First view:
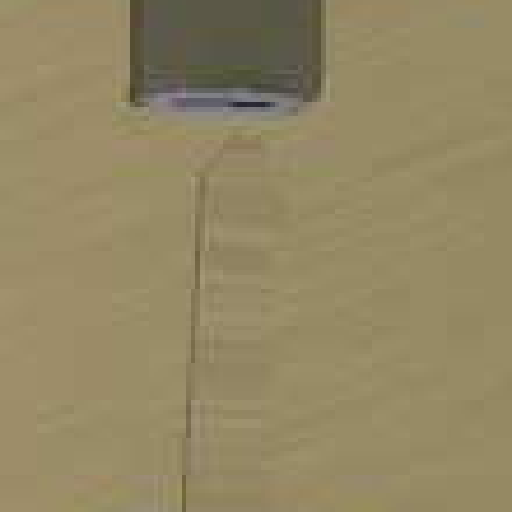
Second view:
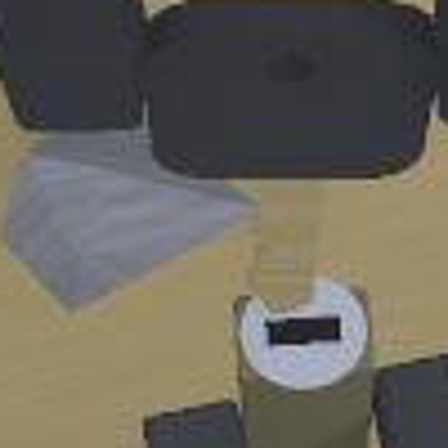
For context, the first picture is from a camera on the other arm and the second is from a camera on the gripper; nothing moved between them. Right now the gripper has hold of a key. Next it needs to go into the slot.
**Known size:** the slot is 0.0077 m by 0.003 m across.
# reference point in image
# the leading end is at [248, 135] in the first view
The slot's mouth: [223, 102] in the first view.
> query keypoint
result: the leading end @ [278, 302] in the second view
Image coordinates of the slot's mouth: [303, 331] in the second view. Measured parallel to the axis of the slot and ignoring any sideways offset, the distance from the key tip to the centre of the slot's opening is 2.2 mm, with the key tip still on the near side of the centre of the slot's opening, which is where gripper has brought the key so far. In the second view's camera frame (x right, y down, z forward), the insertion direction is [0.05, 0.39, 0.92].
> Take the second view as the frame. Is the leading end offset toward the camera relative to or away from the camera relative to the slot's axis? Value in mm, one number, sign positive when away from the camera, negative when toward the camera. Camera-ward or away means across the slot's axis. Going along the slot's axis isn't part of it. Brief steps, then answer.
The second view: leading end at [278, 302], slot at [303, 331]
The first view: leading end at [248, 135], slot at [223, 102]
Let g be the gap along the axis, d the offset away from the second view's camera, and s the offset to the right in the second view
s ≈ -2.4 mm
In the second view it looks 2.9 mm out along the axis: 0.43 g + 0.9 d + 0.01 s = 2.9
In the first view it looks 2.5 mm out along the axis: 0.99 g + 0.14 d - 0.02 s = 2.5
Solving: g = 2.2 mm, d = 2.2 mm
Answer: 2.2
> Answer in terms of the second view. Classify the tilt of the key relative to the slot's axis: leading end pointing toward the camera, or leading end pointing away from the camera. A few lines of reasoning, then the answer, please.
If it were straight, the key would be seen about 26° from end-on
It's seen about 24° from end-on
Its rear end leans 26 - 24 = 2° toward the camera, so its leading end points away from the camera
Answer: Away
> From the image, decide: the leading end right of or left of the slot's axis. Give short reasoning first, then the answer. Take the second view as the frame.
Leading end at [278, 302], slot at [303, 331]
Gap along the axis ≈ 2.2 mm
Pushed straight in, it lands at [279, 312]
Its miss has a component of 23.6 px left
Scale that way ≈ 9.73 px/mm
Offset = 23.6 / 9.73 = 2.4 mm
Answer: Left
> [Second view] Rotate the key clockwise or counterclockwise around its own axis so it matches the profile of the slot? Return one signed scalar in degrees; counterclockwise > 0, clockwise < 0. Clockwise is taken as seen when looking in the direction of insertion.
3
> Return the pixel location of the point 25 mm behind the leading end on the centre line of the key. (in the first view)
[230, 453]
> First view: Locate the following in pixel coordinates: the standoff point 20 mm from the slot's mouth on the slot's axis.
[217, 361]
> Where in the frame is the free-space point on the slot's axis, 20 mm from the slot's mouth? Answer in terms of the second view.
[301, 239]
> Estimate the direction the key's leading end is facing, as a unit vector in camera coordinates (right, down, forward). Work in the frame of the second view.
[0.01, 0.36, 0.93]
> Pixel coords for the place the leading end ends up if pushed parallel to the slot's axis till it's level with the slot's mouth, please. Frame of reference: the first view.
[248, 108]
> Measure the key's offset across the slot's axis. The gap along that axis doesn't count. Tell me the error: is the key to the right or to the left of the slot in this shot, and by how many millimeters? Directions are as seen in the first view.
To the right, 2.0 millimeters
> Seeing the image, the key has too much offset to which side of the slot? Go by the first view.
The right
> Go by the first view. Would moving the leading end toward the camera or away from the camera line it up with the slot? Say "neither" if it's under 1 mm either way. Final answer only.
Toward
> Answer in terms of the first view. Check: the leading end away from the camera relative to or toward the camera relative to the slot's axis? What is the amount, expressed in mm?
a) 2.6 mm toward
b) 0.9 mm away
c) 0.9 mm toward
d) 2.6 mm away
d
